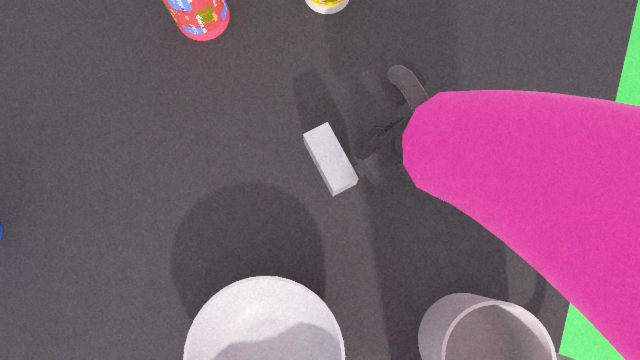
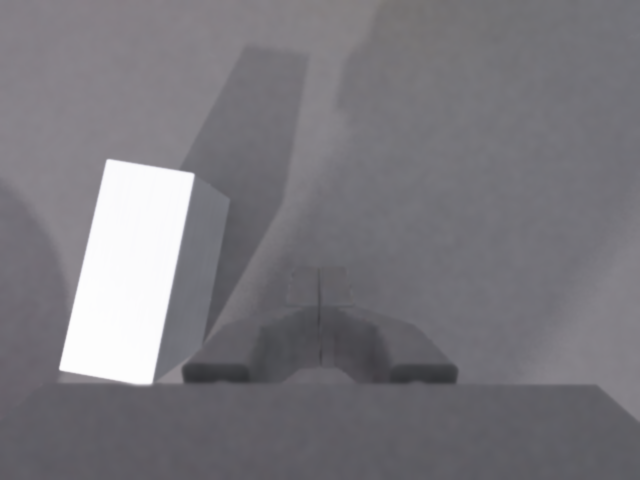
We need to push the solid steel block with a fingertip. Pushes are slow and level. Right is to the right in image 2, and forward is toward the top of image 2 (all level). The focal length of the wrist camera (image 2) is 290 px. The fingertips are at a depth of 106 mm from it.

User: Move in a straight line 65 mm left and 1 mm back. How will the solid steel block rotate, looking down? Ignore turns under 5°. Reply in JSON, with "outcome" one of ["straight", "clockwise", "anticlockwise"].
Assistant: {"outcome": "clockwise"}
